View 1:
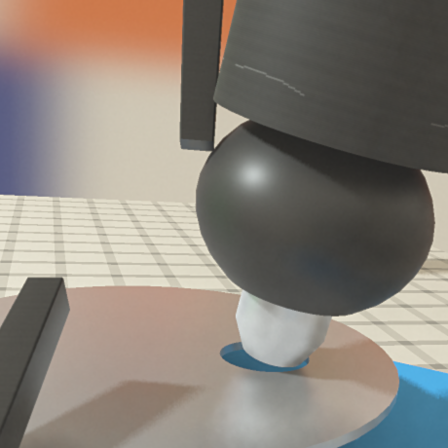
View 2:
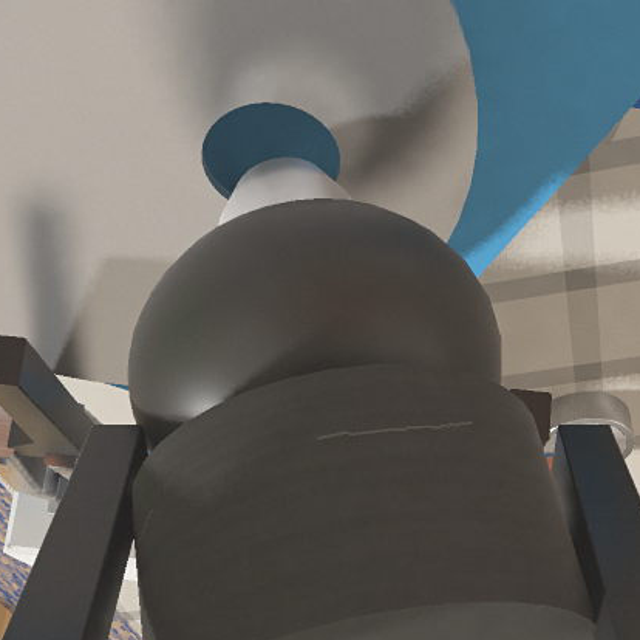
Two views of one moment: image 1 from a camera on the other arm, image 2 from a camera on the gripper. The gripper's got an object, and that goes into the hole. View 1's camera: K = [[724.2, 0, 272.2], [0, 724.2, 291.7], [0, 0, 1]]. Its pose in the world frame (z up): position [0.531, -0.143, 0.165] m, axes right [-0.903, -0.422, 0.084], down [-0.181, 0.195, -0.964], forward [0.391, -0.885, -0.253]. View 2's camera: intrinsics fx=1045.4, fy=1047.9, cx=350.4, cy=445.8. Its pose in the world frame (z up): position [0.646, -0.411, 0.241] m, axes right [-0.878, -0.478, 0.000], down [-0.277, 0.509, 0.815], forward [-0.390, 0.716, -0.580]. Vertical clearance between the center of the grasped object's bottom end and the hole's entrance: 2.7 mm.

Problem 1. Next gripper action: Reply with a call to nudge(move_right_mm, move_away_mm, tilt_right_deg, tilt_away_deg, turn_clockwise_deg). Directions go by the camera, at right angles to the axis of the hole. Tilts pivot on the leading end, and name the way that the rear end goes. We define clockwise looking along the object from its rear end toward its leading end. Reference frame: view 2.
nudge(-2.1, -4.1, -11, -5, 0)
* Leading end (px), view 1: (272, 351)
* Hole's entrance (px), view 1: (264, 355)
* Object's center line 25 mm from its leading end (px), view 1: (300, 260)
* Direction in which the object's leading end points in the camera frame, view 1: [-0.26, 0.91, 0.33]
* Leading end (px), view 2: (281, 192)
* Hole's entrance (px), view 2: (271, 161)
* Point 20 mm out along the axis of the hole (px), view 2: (265, 245)
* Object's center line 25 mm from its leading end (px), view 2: (304, 309)
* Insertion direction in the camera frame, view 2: [0.00, -0.81, 0.58]
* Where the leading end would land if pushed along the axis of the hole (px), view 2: (282, 181)
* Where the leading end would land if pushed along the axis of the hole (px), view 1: (271, 361)

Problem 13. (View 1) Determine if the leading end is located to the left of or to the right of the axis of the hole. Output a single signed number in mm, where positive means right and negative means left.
2.0

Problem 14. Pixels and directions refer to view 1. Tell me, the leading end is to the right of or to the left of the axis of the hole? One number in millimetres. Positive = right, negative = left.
2.0

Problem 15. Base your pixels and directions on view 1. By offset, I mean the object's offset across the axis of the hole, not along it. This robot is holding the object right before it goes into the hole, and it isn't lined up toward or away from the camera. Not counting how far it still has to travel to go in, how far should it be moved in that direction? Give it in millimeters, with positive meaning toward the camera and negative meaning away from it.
-4.1 mm
